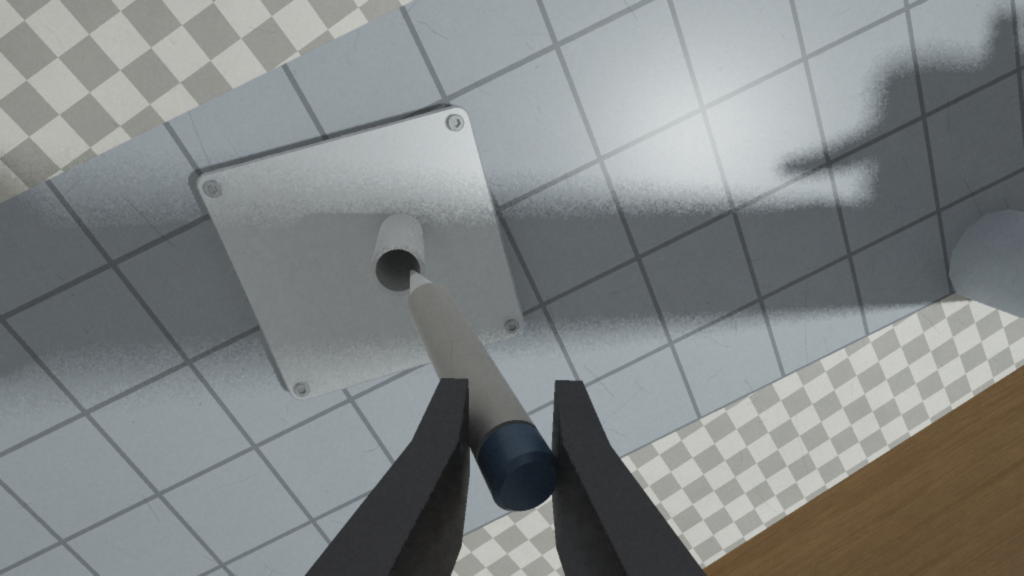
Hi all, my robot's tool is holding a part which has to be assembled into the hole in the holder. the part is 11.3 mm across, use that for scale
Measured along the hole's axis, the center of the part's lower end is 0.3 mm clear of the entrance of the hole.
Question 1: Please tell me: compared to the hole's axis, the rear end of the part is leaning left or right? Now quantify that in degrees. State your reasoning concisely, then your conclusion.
Leading end at (412, 271)
50 mm back along its center line: (458, 356)
If it were straight, that would be at (411, 342)
The difference has a component of 48.2 px right
At about 4.88 px/mm, that's 48.2 / 4.88 = 9.9 mm
Its rear end leans asin(9.9 / 50) = 11° that way, so its leading end points left
So: 11° right

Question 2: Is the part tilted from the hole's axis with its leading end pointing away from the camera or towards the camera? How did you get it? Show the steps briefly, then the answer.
Leading end at (412, 271)
50 mm back along its center line: (458, 356)
If it were straight, that would be at (411, 342)
The difference has a component of 15.5 px away from the camera
At about 4.44 px/mm, that's 15.5 / 4.44 = 3.5 mm
Its rear end leans asin(3.5 / 50) = 4° that way, so its leading end points towards the camera
So: Towards
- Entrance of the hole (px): (398, 270)
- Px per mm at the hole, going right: 3.6
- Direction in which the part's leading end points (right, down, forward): [-0.35, -0.39, 0.85]
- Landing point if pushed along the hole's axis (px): (412, 271)
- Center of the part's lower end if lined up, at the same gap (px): (398, 270)
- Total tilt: 12°
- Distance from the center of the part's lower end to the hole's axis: 3.9 mm
